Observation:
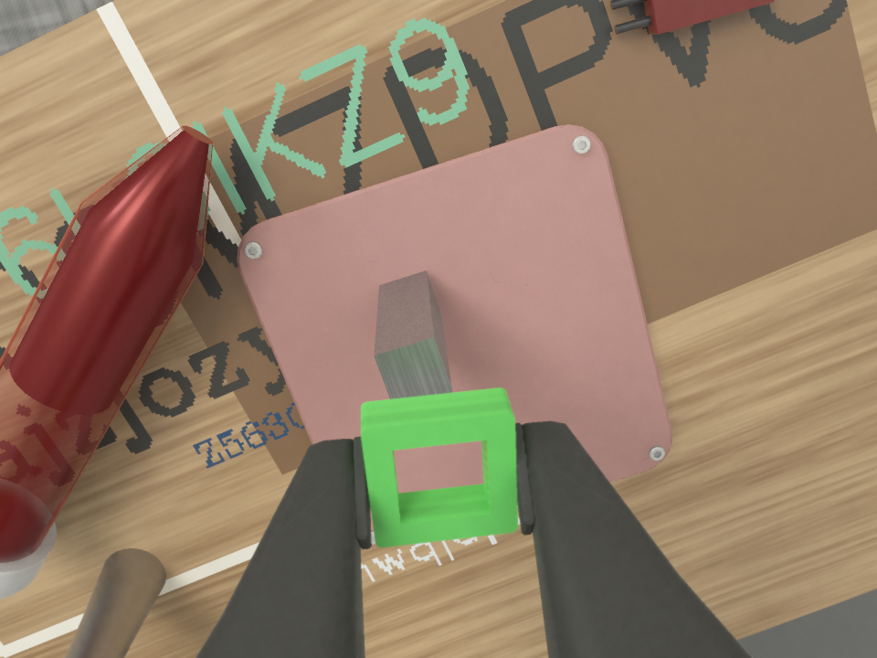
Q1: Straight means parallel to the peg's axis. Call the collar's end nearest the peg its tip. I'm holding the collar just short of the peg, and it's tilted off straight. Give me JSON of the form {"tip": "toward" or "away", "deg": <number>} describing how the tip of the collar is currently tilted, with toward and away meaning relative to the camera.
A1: {"tip": "toward", "deg": 7}
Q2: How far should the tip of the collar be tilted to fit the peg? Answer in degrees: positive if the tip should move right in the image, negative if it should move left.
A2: +2°
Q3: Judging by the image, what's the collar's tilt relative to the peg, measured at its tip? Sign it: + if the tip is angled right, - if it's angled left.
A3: -2°
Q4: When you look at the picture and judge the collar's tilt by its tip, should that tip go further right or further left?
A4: The tip should go further right.
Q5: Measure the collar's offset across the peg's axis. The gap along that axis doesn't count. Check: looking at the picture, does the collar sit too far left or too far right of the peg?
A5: Too far right
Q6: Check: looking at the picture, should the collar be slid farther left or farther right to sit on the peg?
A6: Farther left
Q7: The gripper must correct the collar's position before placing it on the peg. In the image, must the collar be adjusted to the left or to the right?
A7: To the left
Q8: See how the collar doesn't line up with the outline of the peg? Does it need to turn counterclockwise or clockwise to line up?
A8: counterclockwise
